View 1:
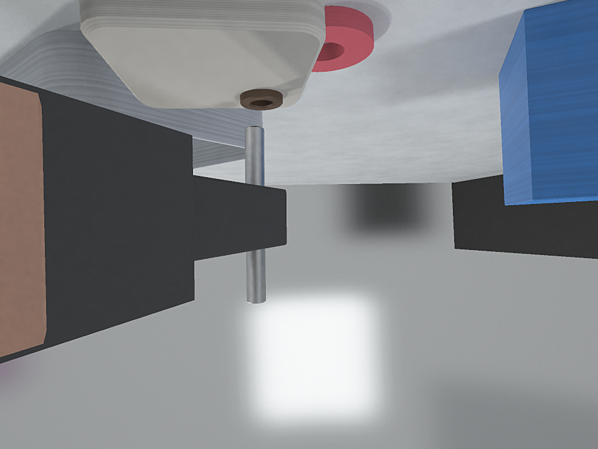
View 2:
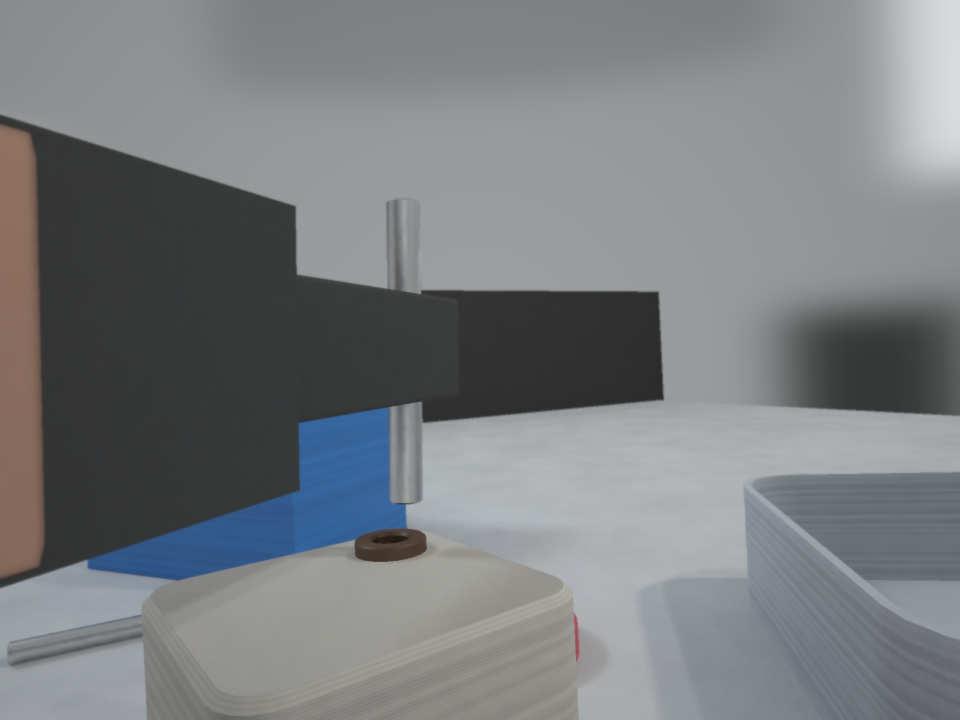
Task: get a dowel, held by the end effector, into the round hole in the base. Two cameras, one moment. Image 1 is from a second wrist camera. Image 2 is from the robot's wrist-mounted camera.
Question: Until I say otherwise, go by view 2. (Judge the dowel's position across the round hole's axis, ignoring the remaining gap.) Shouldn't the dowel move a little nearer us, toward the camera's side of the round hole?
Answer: No
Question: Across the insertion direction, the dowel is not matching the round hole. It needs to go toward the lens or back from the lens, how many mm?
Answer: Back from the lens, 1.3 mm.
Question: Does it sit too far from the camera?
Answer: No.
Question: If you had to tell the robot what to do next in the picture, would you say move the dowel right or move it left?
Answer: I'd say move it left.
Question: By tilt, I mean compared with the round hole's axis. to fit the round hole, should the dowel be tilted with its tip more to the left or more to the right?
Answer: right
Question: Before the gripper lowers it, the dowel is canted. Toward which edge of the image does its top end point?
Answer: Right
